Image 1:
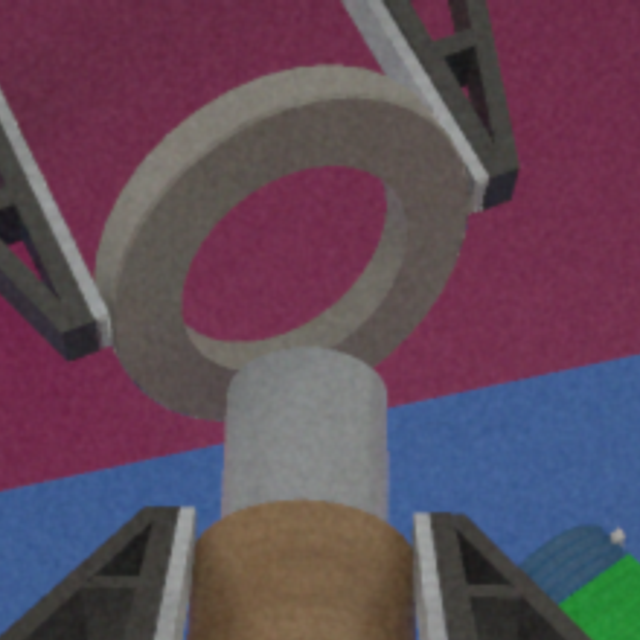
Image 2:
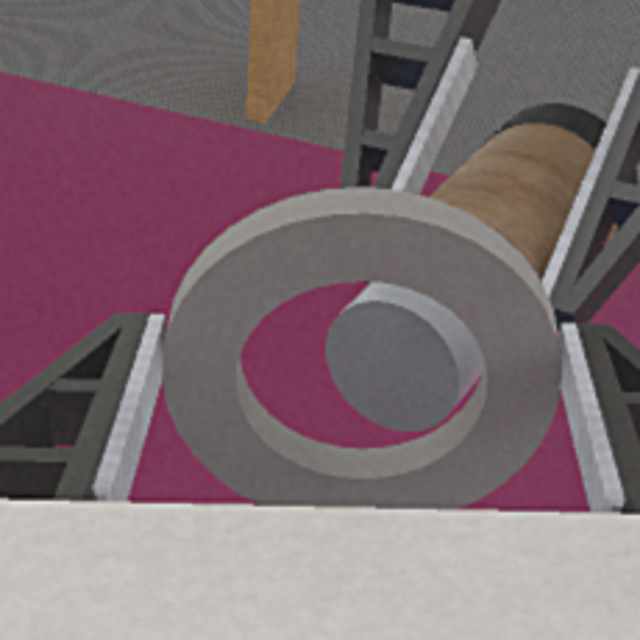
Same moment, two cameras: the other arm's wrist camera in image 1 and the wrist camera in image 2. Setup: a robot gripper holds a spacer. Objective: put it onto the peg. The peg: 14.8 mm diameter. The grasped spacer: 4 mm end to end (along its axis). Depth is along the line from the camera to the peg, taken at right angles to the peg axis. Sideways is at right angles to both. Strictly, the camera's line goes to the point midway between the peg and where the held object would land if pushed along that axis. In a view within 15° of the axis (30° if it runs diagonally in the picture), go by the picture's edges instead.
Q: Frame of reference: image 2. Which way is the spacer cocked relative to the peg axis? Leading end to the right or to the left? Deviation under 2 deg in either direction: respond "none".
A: left
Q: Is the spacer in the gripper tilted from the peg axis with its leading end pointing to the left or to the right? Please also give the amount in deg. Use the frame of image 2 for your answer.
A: 24 deg left
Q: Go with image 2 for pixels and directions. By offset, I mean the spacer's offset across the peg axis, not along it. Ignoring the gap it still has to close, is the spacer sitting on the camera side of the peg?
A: Yes
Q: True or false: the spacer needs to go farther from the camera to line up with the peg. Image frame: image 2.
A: True
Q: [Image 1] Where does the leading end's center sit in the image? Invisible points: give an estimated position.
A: (296, 274)
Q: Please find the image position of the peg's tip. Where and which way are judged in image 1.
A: (307, 399)
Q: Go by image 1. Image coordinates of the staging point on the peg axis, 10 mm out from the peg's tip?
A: (309, 315)
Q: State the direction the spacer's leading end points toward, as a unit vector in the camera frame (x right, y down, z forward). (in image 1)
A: [0.42, 0.77, -0.48]
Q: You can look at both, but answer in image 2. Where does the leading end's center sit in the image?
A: (362, 356)
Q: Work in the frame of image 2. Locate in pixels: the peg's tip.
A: (391, 368)
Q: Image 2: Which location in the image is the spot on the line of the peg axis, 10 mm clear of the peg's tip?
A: (345, 418)
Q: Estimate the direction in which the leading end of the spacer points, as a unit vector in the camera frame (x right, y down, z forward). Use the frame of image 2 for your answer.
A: [0.01, -0.69, 0.73]
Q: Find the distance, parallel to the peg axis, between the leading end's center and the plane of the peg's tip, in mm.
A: 8.9 mm
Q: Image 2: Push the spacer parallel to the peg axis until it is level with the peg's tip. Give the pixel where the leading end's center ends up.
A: (404, 312)
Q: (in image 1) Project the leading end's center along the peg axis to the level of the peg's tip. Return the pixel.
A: (294, 352)
